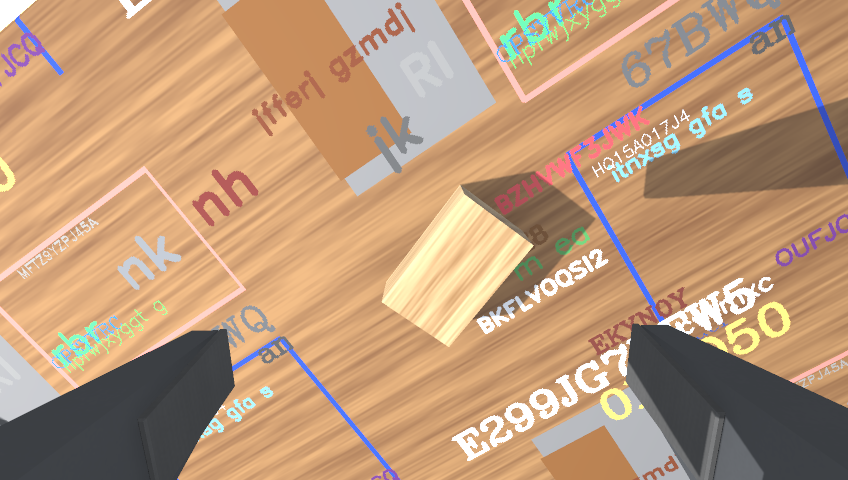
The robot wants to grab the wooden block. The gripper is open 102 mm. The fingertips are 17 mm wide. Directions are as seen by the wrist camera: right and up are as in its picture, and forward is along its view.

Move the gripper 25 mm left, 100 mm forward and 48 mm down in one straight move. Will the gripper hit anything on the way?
No.
